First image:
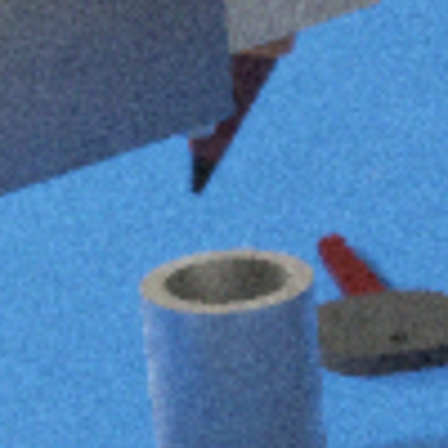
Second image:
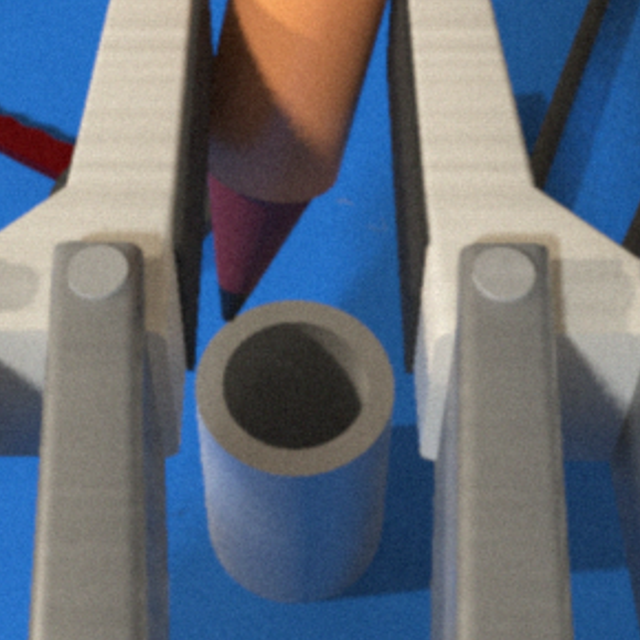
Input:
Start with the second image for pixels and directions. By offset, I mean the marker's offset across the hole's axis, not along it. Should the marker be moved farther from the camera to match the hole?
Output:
No
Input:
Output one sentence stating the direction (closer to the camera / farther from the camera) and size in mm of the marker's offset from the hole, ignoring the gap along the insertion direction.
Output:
The marker is 2.5 mm farther from the camera.
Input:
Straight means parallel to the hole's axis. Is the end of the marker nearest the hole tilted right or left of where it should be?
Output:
left
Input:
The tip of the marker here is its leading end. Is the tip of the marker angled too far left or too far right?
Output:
Too far left
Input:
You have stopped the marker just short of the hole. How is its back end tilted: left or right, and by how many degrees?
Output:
Right, 13°
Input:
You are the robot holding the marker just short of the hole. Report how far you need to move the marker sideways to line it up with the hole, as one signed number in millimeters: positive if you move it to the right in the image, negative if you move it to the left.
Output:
+7.7 mm
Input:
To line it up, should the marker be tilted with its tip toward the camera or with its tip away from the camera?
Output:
Tilt it 14° with its tip away from the camera.
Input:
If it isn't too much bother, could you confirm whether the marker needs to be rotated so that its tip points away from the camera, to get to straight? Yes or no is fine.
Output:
Yes
